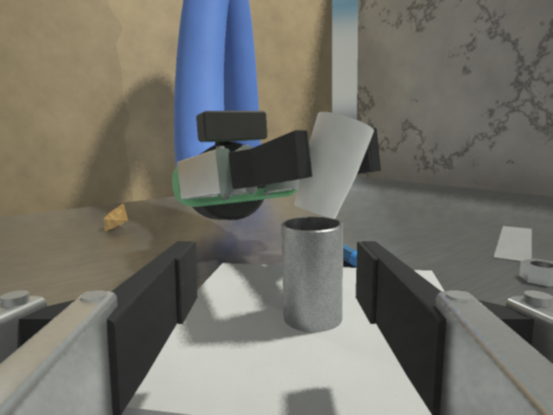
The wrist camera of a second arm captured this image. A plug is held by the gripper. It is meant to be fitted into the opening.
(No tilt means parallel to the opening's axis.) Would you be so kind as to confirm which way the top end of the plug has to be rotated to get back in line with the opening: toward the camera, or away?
Toward
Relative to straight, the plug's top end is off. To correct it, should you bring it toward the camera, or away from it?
toward
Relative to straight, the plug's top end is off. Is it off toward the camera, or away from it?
away
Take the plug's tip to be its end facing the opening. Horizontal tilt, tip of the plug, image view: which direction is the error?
Left
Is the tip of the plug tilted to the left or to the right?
The tip is tilted to the left.
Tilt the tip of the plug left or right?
Right
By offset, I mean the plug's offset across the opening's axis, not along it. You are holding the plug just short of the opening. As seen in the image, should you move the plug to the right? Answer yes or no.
No
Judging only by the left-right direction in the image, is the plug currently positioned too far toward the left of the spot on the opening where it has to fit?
No
